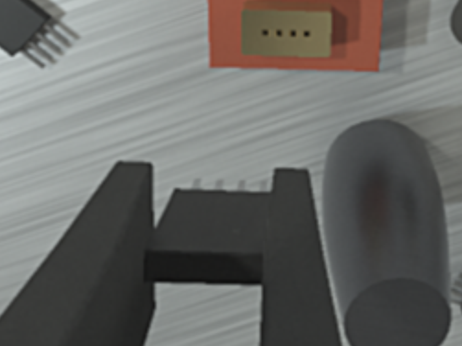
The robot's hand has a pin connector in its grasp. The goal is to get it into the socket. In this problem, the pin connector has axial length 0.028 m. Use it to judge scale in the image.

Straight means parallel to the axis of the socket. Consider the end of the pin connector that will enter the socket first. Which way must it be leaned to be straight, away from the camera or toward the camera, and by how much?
Toward the camera, 9°

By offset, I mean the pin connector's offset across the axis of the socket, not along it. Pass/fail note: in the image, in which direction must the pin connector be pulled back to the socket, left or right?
Right

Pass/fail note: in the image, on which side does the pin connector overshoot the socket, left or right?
Left
